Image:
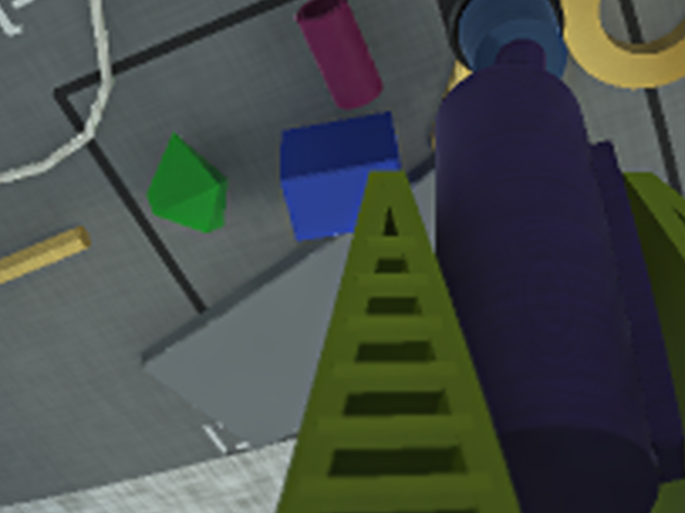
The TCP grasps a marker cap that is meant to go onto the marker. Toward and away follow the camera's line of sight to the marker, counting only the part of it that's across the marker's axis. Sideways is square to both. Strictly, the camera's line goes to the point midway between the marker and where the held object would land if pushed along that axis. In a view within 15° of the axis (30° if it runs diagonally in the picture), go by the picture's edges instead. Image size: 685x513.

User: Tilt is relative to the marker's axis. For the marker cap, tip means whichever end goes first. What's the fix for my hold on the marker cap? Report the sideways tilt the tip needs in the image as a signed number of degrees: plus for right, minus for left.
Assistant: -5.4°
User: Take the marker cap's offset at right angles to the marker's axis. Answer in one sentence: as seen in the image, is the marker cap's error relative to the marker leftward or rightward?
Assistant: Its error is leftward.
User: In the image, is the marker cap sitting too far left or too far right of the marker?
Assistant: Left
